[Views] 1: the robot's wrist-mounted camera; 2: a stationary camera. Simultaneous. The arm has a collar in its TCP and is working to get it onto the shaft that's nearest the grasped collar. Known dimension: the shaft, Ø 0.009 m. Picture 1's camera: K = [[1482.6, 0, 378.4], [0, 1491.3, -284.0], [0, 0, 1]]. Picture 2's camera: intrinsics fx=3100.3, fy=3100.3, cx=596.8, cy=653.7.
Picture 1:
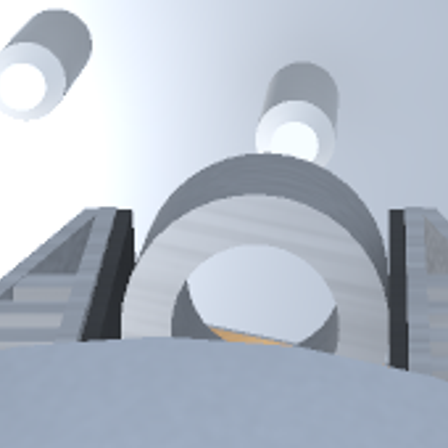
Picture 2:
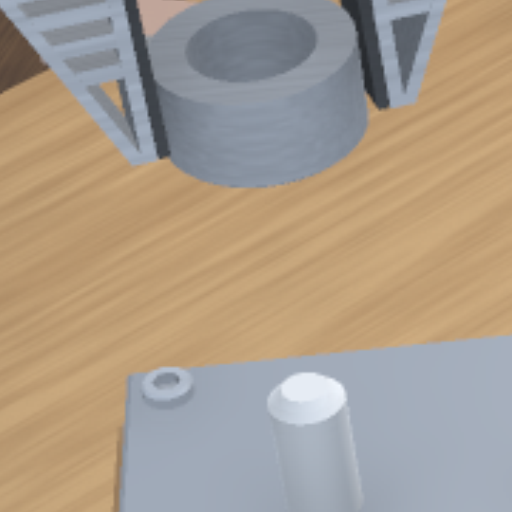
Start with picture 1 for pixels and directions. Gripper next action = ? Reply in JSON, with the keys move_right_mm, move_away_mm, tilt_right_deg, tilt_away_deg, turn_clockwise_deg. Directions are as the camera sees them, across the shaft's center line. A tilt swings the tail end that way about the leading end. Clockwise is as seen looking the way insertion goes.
{"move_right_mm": 0.7, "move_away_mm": 0.1, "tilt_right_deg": 0, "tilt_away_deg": 0, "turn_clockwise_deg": 0}
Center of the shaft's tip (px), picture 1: (294, 145)
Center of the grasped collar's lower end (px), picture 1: (264, 274)
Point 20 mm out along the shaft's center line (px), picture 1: (283, 213)
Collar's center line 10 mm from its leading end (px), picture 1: (255, 325)
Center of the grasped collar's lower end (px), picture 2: (266, 129)
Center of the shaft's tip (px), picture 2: (304, 387)
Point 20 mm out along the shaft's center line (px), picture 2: (279, 243)
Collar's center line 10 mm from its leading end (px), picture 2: (251, 48)
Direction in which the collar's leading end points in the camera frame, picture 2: [0.07, 0.72, 0.69]
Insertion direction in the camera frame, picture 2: [0.07, 0.73, 0.68]
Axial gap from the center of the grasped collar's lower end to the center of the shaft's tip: 35 mm
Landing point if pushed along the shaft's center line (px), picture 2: (310, 386)
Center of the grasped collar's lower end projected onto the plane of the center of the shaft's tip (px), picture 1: (288, 143)
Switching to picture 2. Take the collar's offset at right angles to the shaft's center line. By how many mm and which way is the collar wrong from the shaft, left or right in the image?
1 mm right
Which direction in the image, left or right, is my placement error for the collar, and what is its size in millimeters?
Right, 1 mm
